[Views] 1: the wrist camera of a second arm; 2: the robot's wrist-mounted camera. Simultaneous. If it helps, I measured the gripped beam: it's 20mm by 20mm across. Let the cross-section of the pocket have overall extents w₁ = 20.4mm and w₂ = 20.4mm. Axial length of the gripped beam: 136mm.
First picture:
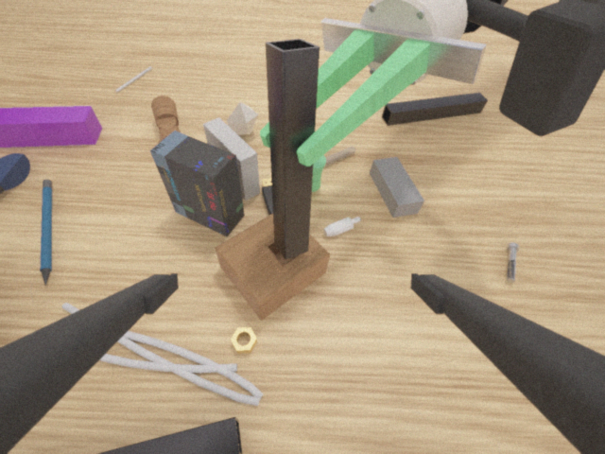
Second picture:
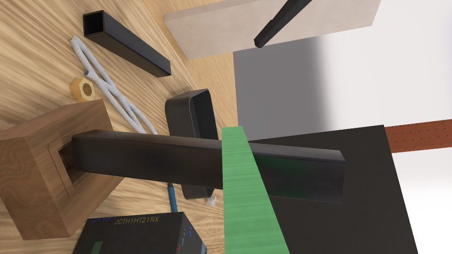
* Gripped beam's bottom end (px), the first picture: [291, 246]
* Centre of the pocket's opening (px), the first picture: [285, 247]
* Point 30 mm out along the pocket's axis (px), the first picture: [286, 224]
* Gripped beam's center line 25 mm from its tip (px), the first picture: [291, 221]
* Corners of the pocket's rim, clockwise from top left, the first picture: [267, 245], [287, 232], [304, 249], [283, 263]
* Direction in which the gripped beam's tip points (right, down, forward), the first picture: [-0.01, 0.75, 0.66]
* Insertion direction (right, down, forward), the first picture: [-0.04, 0.60, 0.80]
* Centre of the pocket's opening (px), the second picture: [79, 159]
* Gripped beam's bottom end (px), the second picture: [86, 149]
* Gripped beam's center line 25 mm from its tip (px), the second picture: [124, 153]
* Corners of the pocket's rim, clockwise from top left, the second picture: [61, 151], [84, 136], [95, 166], [74, 183]
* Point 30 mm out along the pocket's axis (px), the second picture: [126, 153]
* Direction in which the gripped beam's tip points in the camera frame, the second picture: [-0.97, -0.07, 0.24]
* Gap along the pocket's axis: 7.0 mm
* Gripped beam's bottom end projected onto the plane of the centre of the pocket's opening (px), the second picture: [75, 150]
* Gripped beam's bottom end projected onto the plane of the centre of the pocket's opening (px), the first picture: [291, 251]

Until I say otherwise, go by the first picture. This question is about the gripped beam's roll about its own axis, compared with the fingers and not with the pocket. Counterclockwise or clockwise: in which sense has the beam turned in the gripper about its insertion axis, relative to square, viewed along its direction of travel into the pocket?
Clockwise

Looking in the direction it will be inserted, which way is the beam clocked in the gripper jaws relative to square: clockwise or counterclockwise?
Clockwise

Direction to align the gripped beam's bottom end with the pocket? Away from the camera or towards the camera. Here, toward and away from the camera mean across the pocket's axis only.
Away

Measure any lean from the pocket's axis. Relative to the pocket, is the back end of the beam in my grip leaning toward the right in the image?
No

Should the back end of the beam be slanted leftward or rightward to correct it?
It should be slanted rightward.

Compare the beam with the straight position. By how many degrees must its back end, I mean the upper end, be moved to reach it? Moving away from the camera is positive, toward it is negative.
-12°

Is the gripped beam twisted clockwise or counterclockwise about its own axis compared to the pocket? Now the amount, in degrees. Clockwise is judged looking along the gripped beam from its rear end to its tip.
Clockwise, 11 deg

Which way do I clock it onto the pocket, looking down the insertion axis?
Counterclockwise

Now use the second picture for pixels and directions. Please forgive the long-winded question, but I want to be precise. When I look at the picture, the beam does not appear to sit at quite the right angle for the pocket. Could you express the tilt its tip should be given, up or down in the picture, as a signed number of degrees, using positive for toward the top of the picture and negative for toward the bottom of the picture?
-12°

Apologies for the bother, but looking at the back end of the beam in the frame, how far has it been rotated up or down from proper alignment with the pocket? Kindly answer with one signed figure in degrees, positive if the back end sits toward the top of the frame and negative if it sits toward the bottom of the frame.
-12°
